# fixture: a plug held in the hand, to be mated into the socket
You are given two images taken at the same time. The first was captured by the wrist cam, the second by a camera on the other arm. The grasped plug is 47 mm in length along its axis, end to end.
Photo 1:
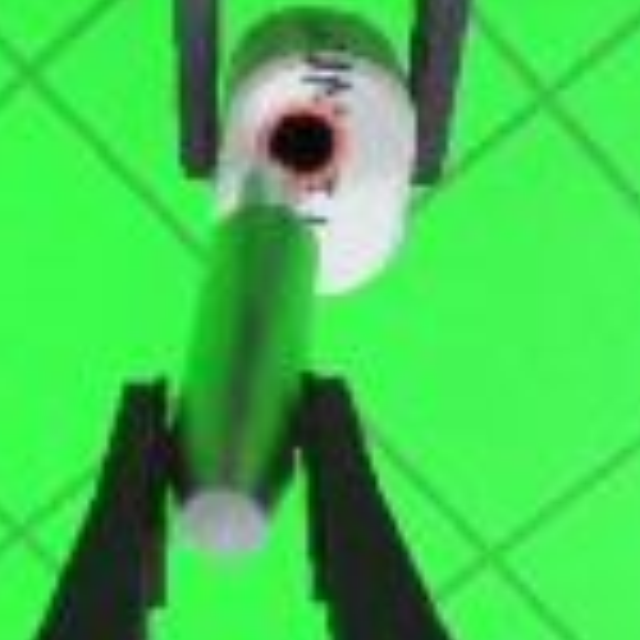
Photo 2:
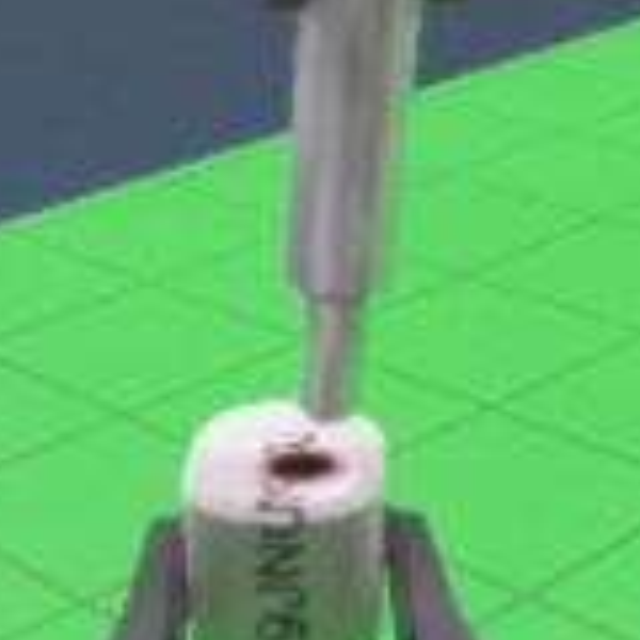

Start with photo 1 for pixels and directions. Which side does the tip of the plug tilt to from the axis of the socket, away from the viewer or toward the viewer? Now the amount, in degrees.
toward, 9°
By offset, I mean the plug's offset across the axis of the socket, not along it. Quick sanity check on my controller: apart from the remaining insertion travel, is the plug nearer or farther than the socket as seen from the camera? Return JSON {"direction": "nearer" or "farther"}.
{"direction": "farther"}
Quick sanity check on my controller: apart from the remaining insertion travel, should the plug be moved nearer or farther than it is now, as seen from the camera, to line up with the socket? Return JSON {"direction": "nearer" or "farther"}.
{"direction": "nearer"}
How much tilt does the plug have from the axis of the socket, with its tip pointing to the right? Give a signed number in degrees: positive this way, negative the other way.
+6
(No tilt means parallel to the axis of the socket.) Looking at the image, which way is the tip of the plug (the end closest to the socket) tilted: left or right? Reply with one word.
right
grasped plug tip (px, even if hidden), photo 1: (273, 187)
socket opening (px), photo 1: (301, 143)
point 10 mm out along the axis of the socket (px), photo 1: (306, 181)
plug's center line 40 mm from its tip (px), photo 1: (231, 462)
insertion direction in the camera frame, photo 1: [0.04, -0.44, 0.90]
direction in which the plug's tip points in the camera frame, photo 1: [0.13, -0.58, 0.80]
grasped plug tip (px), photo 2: (328, 418)
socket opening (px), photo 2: (301, 467)
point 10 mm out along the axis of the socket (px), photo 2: (299, 354)
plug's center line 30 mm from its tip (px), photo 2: (356, 44)
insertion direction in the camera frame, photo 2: [0.04, 0.87, 0.49]
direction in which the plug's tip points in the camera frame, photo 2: [-0.05, 0.94, 0.33]
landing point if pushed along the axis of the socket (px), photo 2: (328, 451)
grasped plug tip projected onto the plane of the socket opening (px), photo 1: (272, 176)
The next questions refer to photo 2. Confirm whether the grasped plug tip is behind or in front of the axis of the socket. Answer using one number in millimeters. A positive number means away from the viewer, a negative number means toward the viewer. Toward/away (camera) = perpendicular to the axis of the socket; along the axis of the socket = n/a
+3
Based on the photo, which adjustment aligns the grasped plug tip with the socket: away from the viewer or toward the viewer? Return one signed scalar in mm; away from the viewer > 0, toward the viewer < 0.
-3
